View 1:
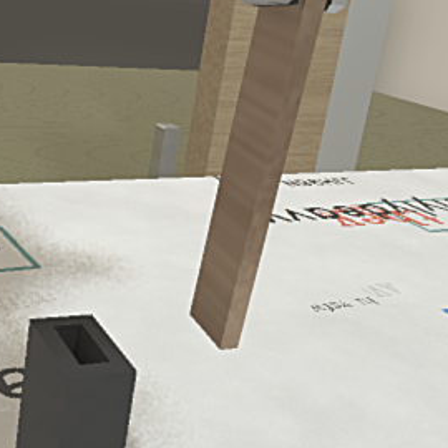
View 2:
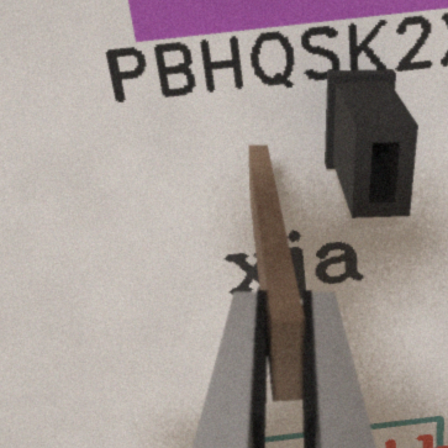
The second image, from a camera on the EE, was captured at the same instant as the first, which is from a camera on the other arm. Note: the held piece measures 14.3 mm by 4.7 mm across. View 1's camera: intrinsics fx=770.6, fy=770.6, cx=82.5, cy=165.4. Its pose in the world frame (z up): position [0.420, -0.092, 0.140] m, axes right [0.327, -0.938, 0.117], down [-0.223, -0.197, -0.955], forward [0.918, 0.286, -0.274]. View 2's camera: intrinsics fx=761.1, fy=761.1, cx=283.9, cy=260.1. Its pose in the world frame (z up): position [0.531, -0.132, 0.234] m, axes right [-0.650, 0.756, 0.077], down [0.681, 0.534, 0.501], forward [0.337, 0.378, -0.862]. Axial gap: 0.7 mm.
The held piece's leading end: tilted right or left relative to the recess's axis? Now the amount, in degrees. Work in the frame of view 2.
left, 2 degrees
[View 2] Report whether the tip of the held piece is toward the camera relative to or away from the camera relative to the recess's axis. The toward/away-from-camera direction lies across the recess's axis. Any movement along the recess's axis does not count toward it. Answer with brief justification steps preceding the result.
View 2: leading end at (258, 172), recess at (384, 173)
View 1: leading end at (212, 332), recess at (80, 343)
Let g be the gap along the axis, d the offset away from view 2's camera, and s the offset to the right in view 2
s ≈ -30.1 mm
In view 2 it looks -13.8 mm out along the axis: 0.44 g + 0.88 d + 0.15 s = -13.8
In view 1 it looks 6.4 mm out along the axis: 0.88 g + 0.36 d - 0.32 s = 6.4
Solving: g = 0.8 mm, d = -11.0 mm
Final answer: toward
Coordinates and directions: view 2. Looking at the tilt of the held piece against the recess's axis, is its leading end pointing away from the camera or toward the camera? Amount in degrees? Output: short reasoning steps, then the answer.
Leading end at (258, 172)
50 mm back along its center line: (271, 256)
If it were straight, that would be at (270, 276)
The difference has a component of 18.5 px toward the camera
At about 4.52 px/mm, that's 18.5 / 4.52 = 4.1 mm
Its tail end leans asin(4.1 / 50) = 5° that way, so its leading end points away from the camera
Final answer: away, 5 degrees
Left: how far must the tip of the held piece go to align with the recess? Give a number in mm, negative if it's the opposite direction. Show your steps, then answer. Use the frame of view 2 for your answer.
Leading end at (258, 172), recess at (384, 173)
Gap along the axis ≈ 0.7 mm
Pushed straight in, it lands at (258, 171)
Its miss has a component of 120.0 px left
Scale that way ≈ 3.98 px/mm
Offset = 120.0 / 3.98 = 30.2 mm
Final answer: -30.2
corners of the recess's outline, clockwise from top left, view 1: (53, 326), (81, 323), (110, 362), (79, 365)
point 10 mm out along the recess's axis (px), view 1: (86, 301)
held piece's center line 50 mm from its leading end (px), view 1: (261, 127)
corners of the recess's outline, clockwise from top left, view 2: (372, 142), (400, 142), (395, 202), (368, 203)
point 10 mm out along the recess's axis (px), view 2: (392, 189)
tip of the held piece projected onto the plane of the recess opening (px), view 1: (211, 335)
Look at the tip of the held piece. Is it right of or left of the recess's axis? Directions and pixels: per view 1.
right
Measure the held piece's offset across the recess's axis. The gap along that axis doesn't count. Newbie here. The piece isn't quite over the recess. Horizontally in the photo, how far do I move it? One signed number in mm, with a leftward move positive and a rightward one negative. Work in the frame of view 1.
+28.4 mm
